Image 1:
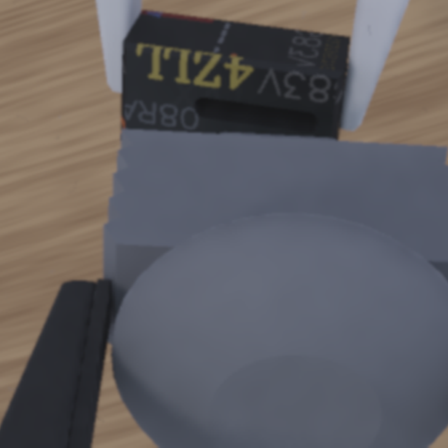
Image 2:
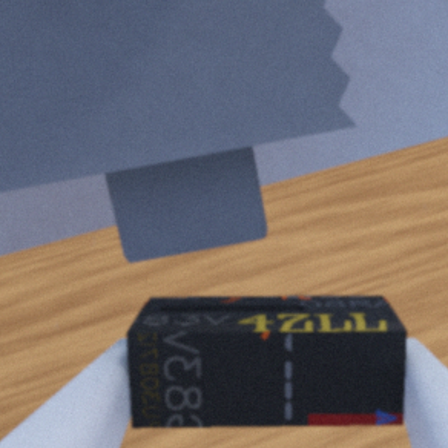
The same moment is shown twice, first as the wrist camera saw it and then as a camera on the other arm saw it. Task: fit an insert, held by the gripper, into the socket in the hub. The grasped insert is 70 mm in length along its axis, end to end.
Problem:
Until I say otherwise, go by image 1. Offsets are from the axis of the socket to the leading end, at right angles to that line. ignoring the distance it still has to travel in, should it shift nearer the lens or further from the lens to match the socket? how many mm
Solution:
further from the lens, 1.4 mm

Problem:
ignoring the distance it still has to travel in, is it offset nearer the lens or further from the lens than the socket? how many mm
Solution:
nearer the lens, 1.4 mm

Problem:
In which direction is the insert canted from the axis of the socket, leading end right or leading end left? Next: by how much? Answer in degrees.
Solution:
9.8° left

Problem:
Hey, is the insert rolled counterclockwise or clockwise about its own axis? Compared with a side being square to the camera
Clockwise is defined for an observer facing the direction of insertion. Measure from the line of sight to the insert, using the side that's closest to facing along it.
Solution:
clockwise

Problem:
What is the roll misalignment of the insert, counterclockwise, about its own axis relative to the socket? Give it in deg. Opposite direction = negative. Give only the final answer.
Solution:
0.0

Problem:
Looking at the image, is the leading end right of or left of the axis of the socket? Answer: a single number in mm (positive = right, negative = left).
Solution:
+5.7

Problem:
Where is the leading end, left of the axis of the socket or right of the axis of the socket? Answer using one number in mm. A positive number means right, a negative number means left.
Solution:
+5.7

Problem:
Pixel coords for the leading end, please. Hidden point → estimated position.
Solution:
(277, 143)

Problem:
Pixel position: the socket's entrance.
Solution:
(255, 115)

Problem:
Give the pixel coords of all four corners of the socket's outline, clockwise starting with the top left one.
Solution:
(195, 96), (318, 113), (316, 134), (193, 116)

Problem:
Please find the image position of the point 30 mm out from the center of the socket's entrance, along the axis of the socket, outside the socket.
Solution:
(229, 197)

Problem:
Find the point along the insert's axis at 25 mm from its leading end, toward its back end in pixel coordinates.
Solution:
(282, 220)

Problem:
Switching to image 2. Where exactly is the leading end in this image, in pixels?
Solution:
(197, 249)

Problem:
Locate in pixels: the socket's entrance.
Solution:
(233, 308)

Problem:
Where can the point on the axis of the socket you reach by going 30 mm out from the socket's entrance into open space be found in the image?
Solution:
(229, 130)

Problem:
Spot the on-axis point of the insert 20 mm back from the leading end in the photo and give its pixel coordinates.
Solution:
(172, 129)

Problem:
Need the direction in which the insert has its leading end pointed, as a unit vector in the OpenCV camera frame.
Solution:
[0.18, 0.94, 0.28]

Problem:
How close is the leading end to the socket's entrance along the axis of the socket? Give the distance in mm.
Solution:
10.4 mm

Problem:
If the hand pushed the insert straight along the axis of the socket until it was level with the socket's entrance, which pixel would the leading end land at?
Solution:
(199, 309)

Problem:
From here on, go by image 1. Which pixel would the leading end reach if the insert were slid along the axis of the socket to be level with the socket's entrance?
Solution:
(284, 117)
